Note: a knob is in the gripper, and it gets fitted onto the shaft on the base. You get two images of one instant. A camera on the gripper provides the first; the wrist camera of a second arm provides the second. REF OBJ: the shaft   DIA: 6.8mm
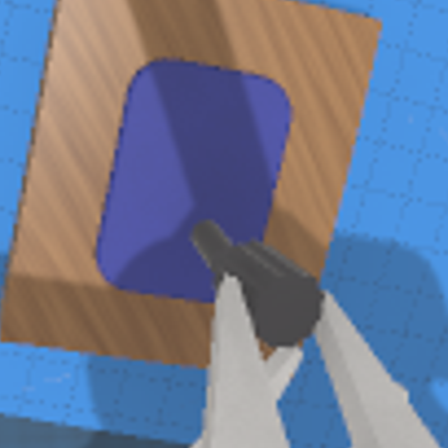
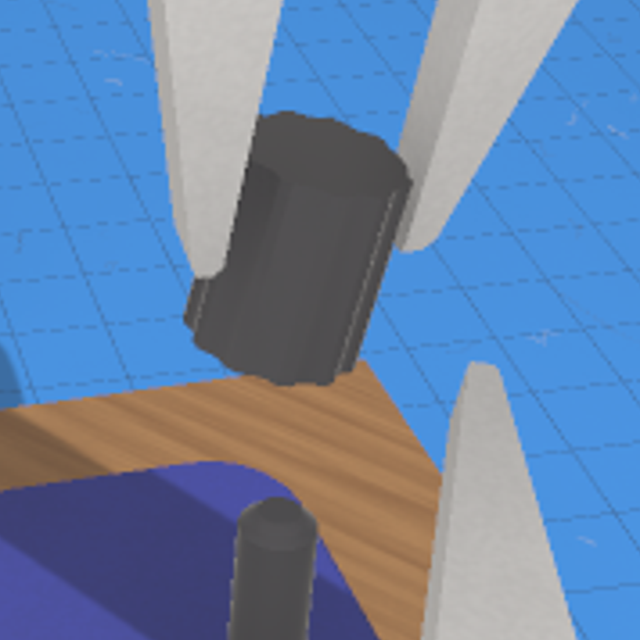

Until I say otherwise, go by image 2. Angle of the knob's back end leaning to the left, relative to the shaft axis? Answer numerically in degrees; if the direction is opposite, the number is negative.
-9.9
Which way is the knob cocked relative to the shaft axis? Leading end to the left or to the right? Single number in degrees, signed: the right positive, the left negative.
-9.9
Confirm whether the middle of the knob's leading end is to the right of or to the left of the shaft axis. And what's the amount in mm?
left, 2 mm
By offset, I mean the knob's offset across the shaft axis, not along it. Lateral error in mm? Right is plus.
-2 mm
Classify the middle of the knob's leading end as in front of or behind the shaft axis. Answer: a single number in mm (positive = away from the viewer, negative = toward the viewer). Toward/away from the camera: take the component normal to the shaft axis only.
3
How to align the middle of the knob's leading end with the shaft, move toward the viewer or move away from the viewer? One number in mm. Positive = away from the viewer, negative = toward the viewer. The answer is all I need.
-3
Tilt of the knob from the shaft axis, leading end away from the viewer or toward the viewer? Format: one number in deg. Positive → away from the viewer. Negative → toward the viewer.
-4.8
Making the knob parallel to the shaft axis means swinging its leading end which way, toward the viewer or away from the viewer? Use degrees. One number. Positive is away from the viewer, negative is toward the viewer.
4.8
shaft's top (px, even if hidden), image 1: (228, 266)
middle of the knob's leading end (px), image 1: (247, 276)
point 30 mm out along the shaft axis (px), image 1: (269, 322)
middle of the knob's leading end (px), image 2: (269, 338)
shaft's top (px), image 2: (279, 510)
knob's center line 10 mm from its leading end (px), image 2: (301, 232)
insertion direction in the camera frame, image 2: [-0.03, 0.86, 0.52]
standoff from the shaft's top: 15 mm
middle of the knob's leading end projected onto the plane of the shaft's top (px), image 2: (256, 488)
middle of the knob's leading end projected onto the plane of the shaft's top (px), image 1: (227, 250)
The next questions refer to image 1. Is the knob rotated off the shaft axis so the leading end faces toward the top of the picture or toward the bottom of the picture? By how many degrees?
up, 1.3°
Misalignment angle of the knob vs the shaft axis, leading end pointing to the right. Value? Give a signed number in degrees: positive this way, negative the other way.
-10.9
